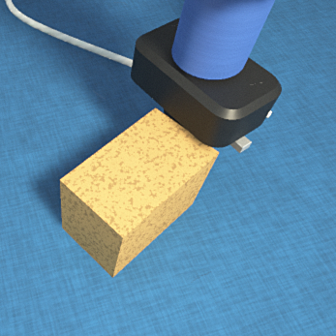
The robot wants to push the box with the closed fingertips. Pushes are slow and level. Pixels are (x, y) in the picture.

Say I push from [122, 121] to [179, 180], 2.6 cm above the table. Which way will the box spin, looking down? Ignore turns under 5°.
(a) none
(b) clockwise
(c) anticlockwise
b
